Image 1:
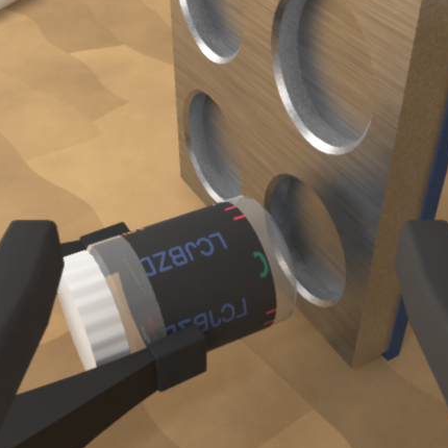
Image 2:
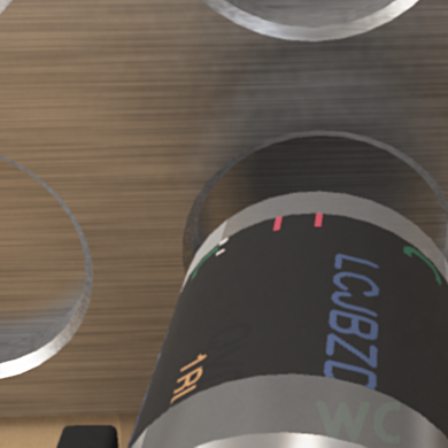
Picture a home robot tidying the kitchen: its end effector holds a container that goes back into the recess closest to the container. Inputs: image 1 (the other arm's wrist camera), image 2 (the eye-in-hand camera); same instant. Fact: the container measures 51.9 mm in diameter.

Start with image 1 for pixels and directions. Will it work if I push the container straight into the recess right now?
Yes. It's lined up and straight, so push it straight in.
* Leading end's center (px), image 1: [264, 257]
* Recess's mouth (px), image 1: [302, 241]
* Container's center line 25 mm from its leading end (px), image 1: [207, 278]
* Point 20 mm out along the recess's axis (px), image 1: [259, 258]
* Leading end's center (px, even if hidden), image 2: [322, 308]
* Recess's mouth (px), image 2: [322, 256]
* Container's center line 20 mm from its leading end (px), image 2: [314, 376]
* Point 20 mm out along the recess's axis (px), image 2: [320, 314]
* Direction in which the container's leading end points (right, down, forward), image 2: [0.02, -0.40, 0.92]
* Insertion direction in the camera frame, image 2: [-0.03, -0.39, 0.92]
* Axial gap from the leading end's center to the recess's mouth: 1.81 cm
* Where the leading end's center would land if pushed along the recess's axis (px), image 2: [323, 256]
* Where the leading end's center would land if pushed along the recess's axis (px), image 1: [302, 241]
